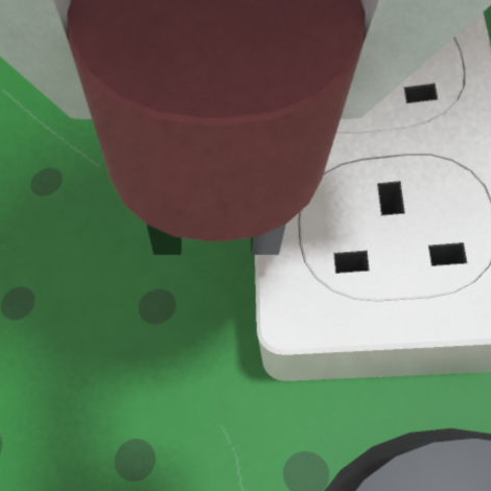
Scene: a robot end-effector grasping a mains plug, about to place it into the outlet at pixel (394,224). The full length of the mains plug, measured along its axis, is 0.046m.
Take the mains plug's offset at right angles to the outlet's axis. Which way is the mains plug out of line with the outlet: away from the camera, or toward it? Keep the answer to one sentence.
It is out of line toward the camera.

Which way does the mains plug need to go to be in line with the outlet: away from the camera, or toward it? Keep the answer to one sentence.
It needs to go away from the camera.

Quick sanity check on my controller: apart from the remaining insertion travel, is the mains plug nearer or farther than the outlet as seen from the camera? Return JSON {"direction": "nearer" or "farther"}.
{"direction": "nearer"}

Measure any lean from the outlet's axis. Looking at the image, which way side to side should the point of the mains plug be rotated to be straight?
Right

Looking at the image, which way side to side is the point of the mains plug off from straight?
Left

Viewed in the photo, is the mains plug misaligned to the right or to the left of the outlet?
Left

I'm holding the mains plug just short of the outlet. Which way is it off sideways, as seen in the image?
Left.
